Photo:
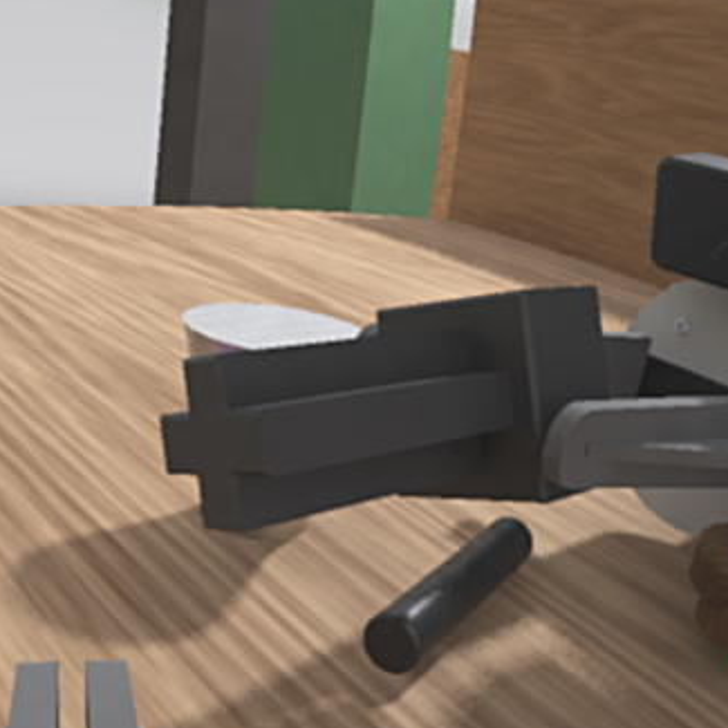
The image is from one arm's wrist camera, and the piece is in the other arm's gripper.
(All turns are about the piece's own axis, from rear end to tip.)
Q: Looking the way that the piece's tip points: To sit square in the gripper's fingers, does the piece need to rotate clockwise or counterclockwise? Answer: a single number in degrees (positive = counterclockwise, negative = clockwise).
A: 21
